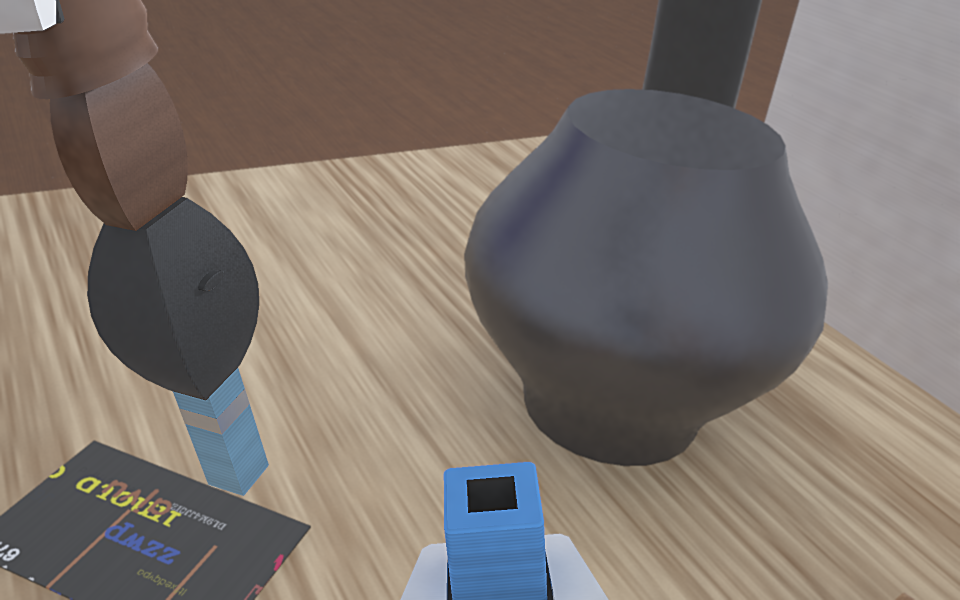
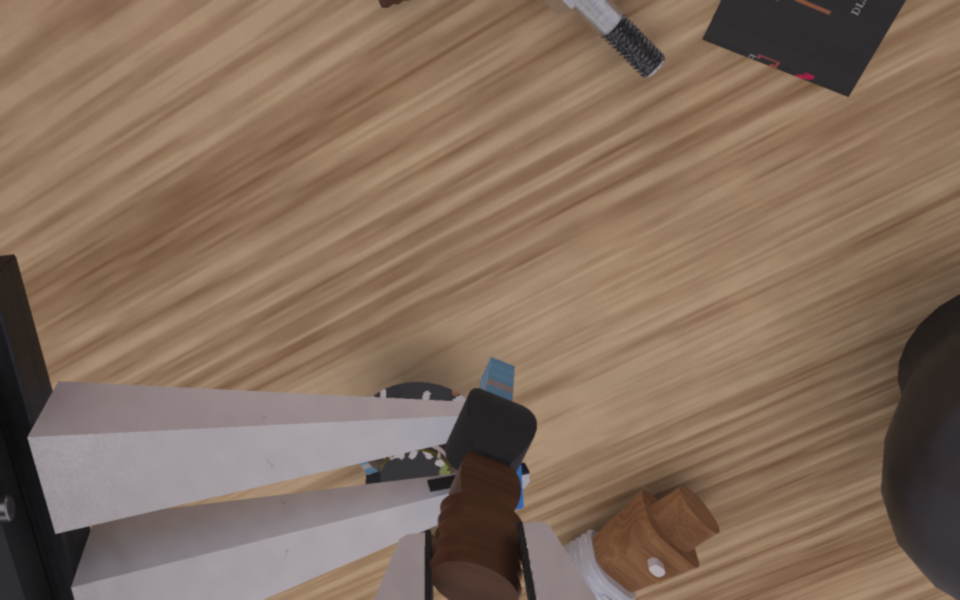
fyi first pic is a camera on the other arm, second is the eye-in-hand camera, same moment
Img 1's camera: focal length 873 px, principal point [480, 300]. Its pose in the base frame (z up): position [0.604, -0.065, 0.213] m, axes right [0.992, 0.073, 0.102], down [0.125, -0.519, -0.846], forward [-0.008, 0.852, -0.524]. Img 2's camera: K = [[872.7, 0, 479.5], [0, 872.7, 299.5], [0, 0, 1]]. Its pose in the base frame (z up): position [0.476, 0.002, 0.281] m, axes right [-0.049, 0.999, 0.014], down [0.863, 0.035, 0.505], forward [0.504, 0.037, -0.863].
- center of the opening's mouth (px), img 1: [491, 494]
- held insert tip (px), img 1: [239, 476]
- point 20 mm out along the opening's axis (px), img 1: [480, 355]
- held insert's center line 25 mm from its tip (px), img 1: [181, 310]
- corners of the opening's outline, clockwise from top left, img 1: [466, 479], [514, 475], [517, 508], [468, 512]
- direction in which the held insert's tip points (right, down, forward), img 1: [0.08, 0.81, 0.59]
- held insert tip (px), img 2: [497, 371]
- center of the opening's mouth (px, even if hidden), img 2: [496, 489]
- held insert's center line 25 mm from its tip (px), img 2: [491, 431]
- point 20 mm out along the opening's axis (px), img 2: [503, 545]
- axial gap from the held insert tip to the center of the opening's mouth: 4.3 mm
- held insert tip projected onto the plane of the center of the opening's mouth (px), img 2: [496, 362]
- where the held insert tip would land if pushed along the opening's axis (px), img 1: [246, 502]

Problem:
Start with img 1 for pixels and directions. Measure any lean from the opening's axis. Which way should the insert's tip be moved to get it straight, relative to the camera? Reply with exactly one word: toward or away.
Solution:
toward

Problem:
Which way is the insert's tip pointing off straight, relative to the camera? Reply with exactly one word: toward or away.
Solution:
away

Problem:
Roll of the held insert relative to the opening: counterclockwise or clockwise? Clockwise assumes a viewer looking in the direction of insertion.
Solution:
clockwise

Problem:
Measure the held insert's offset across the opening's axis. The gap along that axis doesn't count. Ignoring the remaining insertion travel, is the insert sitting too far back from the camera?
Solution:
Yes.

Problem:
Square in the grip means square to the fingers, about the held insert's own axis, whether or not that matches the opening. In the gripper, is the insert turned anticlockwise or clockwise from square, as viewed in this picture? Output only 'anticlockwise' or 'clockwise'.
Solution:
clockwise

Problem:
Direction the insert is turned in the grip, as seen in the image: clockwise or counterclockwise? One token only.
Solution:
clockwise

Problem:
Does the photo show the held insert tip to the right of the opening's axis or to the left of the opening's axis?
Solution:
left

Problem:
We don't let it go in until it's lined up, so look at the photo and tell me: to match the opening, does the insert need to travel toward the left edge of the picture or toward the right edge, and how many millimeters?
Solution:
Toward the right edge, 29.4 mm

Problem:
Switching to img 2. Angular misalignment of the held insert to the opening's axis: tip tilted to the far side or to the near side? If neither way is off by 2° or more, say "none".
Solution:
none
